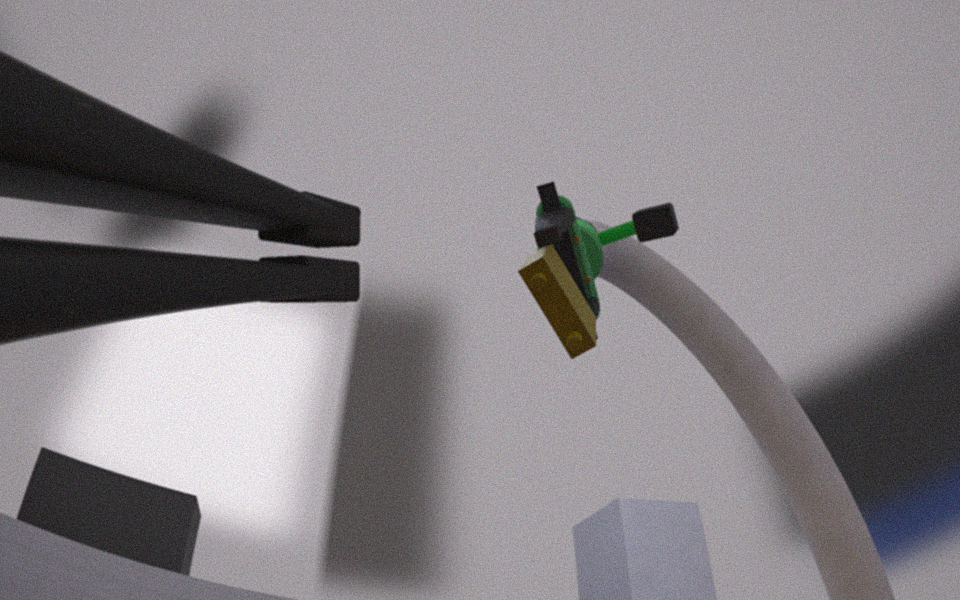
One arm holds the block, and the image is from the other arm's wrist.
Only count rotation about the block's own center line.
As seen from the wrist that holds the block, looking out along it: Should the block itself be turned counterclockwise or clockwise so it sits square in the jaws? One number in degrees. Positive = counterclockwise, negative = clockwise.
15
